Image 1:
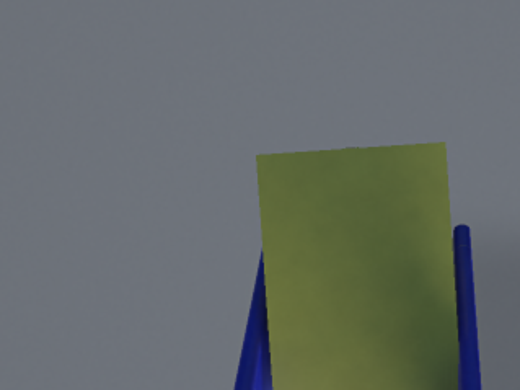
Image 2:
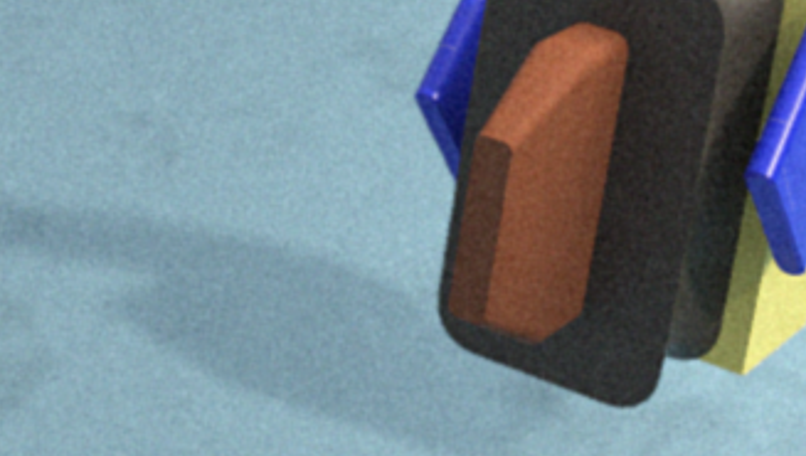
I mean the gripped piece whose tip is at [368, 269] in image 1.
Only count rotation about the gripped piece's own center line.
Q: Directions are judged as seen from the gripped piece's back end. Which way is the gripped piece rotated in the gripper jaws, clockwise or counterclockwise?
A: counterclockwise
